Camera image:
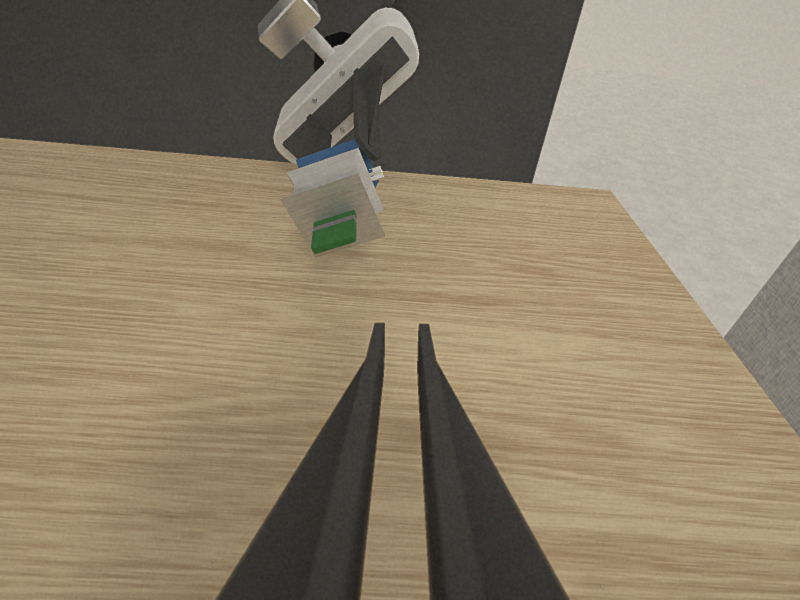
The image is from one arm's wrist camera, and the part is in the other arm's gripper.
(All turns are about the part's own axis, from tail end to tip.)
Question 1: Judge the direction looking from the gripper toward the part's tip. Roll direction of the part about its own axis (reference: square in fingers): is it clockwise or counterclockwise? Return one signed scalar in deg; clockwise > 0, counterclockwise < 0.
-22
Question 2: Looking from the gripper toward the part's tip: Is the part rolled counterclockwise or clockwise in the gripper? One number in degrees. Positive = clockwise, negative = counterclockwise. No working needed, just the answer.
-22
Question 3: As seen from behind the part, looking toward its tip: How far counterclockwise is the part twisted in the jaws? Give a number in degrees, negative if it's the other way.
+22
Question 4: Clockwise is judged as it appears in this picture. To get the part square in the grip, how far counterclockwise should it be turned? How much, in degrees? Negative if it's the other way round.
+22
